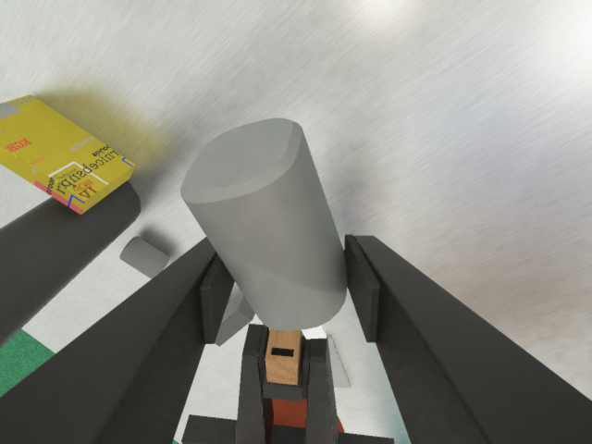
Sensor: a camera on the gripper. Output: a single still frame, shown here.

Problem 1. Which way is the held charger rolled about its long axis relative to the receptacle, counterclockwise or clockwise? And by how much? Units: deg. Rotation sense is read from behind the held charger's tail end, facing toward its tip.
Clockwise, 2 deg
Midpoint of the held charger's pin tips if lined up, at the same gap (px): (284, 308)

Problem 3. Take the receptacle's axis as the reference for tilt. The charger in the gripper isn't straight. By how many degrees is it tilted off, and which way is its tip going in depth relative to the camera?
2°, tip toward the camera
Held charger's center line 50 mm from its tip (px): (259, 192)
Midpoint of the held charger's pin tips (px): (318, 318)
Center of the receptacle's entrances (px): (284, 335)

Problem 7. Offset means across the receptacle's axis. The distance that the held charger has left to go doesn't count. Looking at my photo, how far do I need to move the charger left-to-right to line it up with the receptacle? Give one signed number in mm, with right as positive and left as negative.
-11 mm

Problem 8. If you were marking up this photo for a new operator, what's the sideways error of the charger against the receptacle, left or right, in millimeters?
Right, 11 mm

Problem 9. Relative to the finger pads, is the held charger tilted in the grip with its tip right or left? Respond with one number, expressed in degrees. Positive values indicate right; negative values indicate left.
+18

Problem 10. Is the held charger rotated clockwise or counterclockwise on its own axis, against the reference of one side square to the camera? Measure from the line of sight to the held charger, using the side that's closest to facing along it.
Clockwise

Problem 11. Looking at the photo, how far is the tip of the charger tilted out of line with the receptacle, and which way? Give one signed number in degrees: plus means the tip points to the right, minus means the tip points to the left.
19°

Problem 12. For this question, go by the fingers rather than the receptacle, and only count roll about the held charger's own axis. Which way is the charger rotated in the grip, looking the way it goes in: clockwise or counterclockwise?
clockwise
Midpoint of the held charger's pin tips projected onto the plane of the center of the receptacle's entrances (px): (316, 344)

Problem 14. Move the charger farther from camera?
Yes
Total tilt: 19 deg
